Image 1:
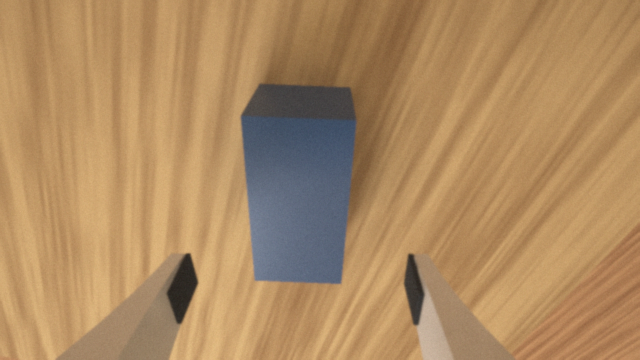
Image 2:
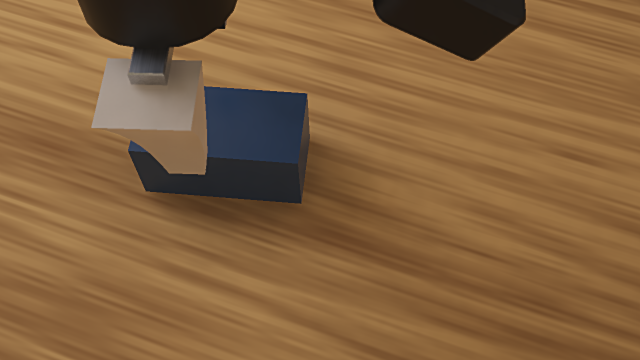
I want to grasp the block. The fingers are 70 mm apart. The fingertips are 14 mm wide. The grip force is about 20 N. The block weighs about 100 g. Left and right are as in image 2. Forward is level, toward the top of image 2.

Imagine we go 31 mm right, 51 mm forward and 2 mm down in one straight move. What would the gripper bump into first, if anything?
Nothing
